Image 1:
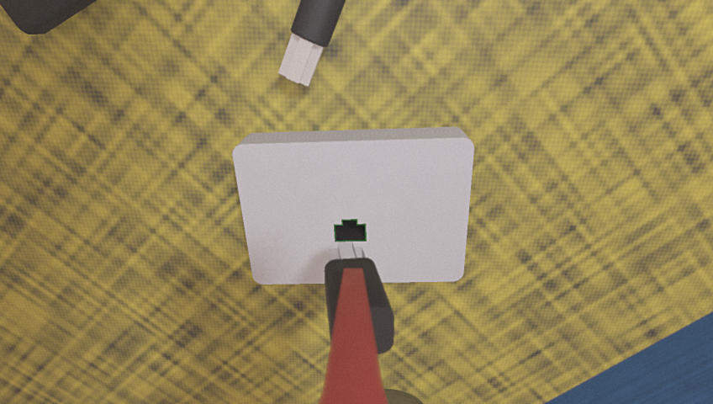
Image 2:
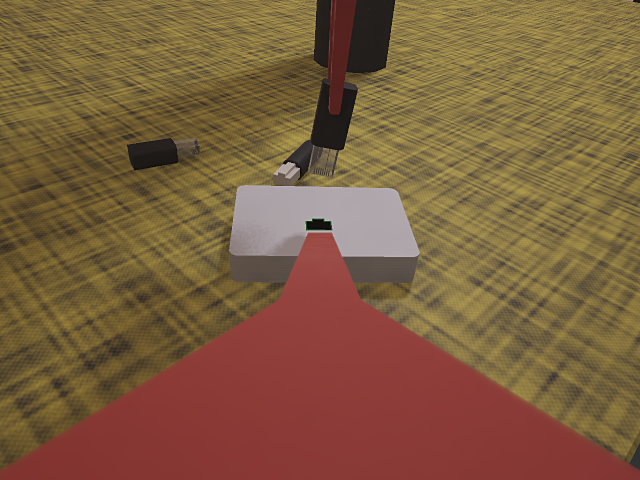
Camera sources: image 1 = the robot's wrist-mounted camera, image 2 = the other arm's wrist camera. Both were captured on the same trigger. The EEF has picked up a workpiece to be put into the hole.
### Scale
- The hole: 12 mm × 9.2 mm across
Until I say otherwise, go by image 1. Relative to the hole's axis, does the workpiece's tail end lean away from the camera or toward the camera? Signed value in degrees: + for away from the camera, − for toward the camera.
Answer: -8
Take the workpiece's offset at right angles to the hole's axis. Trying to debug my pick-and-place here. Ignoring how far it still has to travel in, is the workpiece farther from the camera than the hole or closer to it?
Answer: Closer
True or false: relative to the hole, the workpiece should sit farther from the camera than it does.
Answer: True
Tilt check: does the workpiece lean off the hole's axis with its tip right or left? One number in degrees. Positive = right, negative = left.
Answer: -8
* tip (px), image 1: (345, 256)
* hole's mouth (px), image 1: (350, 232)
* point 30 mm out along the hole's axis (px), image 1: (347, 275)
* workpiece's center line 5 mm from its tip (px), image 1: (346, 262)
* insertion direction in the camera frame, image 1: [0.03, -0.40, 0.91]
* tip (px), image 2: (320, 173)
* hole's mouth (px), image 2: (318, 225)
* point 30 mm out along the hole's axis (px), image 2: (322, 173)
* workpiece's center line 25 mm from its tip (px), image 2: (331, 123)
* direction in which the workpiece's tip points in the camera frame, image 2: [-0.20, 0.85, 0.48]
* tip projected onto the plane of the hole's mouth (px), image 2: (317, 219)
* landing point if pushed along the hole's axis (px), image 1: (348, 220)
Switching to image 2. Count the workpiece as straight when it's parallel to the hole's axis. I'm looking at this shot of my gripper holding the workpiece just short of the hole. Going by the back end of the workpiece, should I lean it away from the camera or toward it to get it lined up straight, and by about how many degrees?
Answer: Toward the camera, 7°
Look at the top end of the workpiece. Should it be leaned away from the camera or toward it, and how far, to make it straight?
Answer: Toward the camera, 7 degrees
